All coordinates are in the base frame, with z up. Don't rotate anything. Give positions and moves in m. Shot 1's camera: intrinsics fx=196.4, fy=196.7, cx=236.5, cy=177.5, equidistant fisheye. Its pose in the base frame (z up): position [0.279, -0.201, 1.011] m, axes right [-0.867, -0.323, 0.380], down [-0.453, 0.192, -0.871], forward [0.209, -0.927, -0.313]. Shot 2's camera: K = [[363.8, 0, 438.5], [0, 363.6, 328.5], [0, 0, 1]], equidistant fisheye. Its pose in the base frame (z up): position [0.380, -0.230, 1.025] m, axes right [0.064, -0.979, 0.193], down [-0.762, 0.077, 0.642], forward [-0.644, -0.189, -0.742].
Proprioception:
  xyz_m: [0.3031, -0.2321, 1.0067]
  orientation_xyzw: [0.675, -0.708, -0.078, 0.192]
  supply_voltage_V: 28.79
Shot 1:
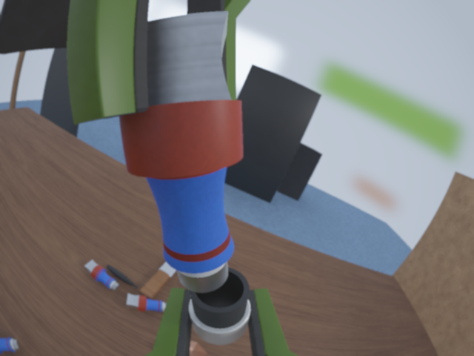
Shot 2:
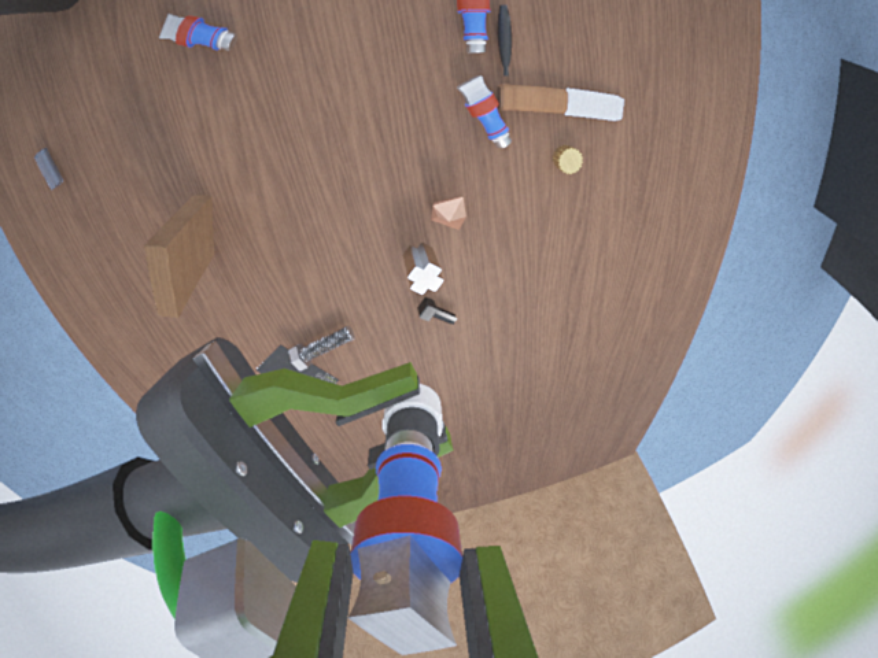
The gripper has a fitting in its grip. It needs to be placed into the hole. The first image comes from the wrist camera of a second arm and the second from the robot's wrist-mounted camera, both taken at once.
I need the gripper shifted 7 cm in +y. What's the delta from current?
[0.0000, 0.0700, 0.0000]
